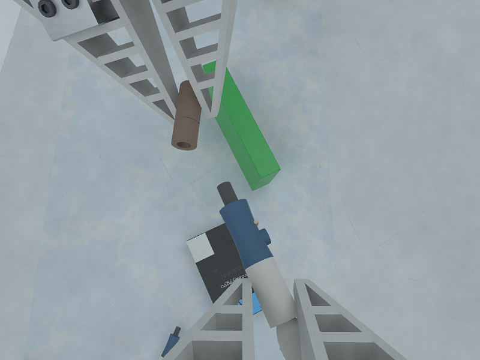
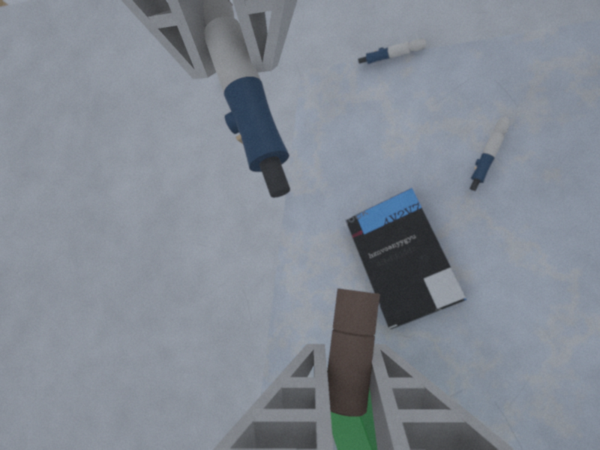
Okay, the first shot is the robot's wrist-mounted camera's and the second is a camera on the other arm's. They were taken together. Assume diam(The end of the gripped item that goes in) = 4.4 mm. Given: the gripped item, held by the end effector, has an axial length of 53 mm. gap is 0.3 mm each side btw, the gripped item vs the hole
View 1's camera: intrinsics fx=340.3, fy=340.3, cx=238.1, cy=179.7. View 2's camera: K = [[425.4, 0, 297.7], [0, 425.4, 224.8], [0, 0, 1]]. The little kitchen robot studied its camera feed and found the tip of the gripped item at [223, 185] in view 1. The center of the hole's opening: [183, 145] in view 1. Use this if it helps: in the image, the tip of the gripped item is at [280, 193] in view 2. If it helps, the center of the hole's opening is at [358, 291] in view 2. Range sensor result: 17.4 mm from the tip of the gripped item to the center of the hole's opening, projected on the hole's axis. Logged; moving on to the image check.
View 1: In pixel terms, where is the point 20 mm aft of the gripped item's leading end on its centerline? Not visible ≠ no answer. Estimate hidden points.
[251, 246]

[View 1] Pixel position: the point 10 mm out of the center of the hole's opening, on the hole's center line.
[180, 171]

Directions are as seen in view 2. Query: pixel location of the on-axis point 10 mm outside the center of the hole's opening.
[363, 243]

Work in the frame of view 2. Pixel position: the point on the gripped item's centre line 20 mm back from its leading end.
[250, 109]

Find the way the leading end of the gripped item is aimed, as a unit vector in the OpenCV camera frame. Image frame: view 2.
[0.33, 0.91, -0.24]

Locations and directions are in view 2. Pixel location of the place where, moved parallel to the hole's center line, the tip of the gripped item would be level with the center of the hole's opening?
[268, 279]

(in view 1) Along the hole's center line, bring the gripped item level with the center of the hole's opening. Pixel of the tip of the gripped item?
[228, 132]

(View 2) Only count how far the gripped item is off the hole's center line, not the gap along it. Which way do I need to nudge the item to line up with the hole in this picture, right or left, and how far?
Right, 18.4 mm

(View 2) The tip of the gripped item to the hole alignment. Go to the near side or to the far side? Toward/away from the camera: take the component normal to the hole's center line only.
Far side

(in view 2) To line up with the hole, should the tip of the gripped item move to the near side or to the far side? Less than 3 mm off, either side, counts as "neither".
Far side

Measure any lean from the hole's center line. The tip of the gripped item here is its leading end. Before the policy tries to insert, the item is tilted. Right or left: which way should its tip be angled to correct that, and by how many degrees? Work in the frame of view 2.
Left, 27 degrees

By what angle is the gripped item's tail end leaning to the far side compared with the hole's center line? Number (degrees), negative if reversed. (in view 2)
7

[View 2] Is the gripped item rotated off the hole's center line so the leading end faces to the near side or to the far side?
Near side

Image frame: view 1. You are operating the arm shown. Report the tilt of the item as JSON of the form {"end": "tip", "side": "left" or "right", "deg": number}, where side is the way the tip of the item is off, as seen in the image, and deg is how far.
{"end": "tip", "side": "left", "deg": 28}
